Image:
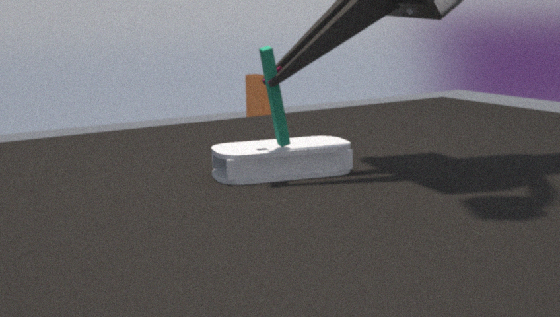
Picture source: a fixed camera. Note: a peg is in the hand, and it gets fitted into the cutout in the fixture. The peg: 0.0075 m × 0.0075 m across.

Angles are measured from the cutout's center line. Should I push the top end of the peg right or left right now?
Right
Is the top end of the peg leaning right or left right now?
Left
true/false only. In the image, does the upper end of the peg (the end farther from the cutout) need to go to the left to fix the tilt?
false
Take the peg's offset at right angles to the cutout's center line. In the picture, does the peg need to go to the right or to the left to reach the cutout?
It needs to go to the left.
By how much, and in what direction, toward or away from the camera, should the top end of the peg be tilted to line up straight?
14° away from the camera
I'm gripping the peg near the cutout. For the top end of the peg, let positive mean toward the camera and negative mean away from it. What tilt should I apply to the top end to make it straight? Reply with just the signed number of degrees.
-14
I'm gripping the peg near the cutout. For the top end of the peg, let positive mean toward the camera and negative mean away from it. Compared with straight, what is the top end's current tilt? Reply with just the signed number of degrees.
14
